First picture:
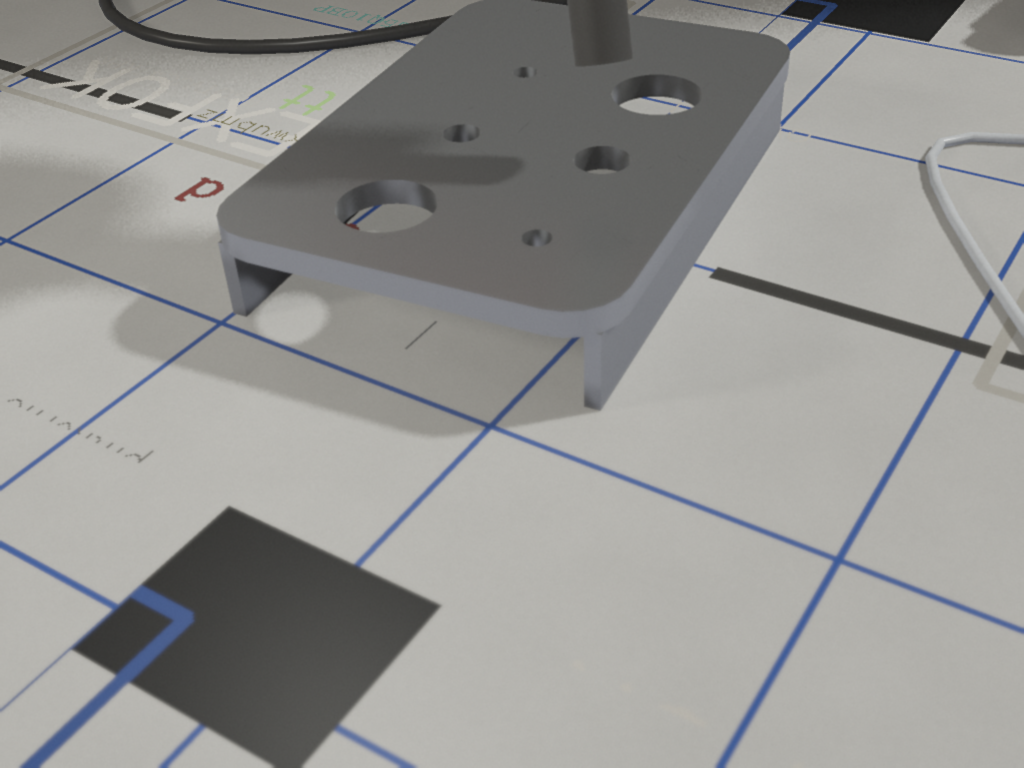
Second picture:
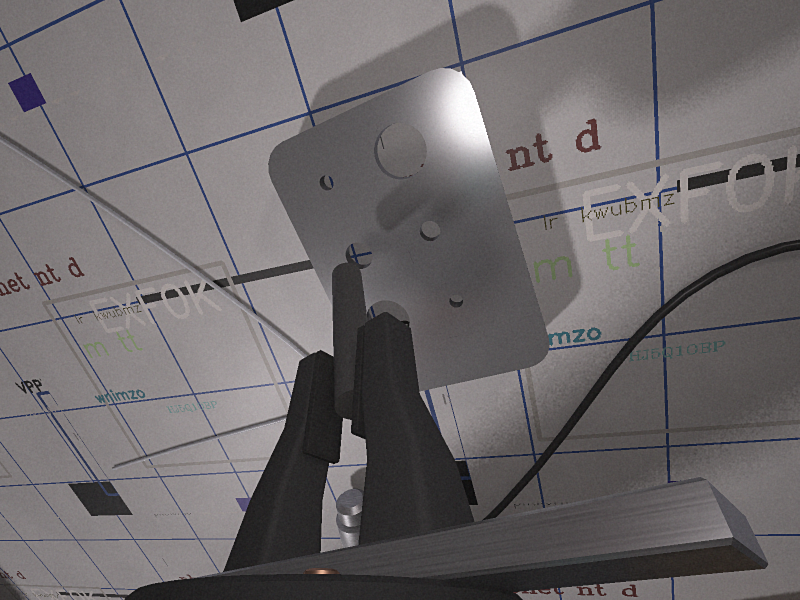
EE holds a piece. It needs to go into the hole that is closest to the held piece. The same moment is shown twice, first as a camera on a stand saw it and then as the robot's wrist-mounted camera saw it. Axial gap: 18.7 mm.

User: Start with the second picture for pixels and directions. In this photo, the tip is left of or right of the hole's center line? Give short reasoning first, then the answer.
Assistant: Tip at (346, 275), hole at (358, 255)
Gap along the axis ≈ 18.7 mm
Pushed straight in, it lands at (360, 258)
Its miss has a component of 1.8 px right
Scale that way ≈ 2.5 px/mm
Offset = 1.8 / 2.5 = 0.7 mm
Answer: Right
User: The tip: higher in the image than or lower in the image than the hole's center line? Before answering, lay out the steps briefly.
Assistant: Tip at (346, 275), hole at (358, 255)
Gap along the axis ≈ 18.7 mm
Pushed straight in, it lands at (360, 258)
Its miss has a component of 2.3 px down in the image
Scale that way ≈ 2.46 px/mm
Offset = 2.3 / 2.46 = 0.9 mm
Answer: Lower
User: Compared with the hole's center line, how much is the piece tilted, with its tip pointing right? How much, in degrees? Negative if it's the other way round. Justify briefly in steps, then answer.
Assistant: Tip at (346, 275)
50 mm back along its center line: (354, 375)
If it were straight, that would be at (287, 349)
The difference has a component of 60.8 px right
At about 3.85 px/mm, that's 60.8 / 3.85 = 15.8 mm
Its tail end leans asin(15.8 / 50) = 18° that way, so its tip points left
Answer: -18
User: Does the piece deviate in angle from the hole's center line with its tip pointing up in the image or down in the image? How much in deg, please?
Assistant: 9 deg up
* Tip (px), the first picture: (603, 61)
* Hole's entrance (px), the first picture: (602, 159)
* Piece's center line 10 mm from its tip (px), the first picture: (597, 3)
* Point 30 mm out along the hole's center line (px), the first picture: (603, 2)
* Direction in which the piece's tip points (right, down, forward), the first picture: [0.14, 0.94, 0.32]
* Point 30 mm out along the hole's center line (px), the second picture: (334, 285)
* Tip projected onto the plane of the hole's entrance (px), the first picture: (603, 156)
